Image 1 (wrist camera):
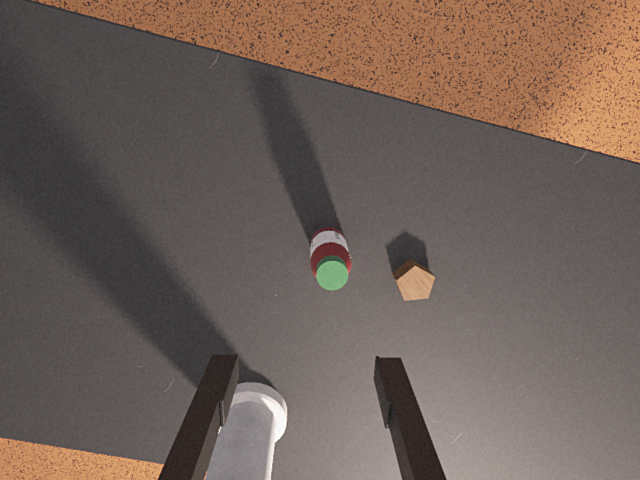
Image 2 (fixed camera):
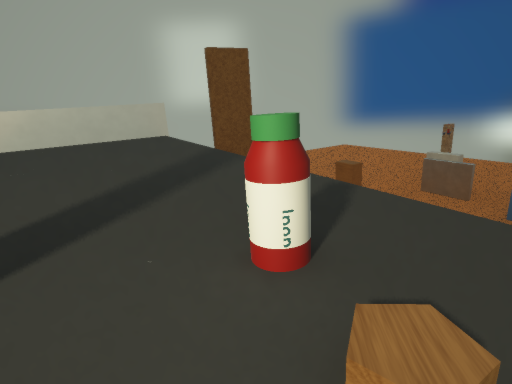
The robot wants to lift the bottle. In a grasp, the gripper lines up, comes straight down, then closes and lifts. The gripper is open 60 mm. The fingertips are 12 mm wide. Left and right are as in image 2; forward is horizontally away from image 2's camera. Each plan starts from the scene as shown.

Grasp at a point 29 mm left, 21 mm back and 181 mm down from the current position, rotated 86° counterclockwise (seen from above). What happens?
A finger catches its edge, and pushes it aside.

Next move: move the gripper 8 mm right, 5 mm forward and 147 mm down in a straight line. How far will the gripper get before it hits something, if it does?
All the way

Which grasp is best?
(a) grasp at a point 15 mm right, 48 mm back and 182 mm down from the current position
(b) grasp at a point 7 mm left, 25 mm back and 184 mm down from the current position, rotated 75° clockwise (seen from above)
(b)
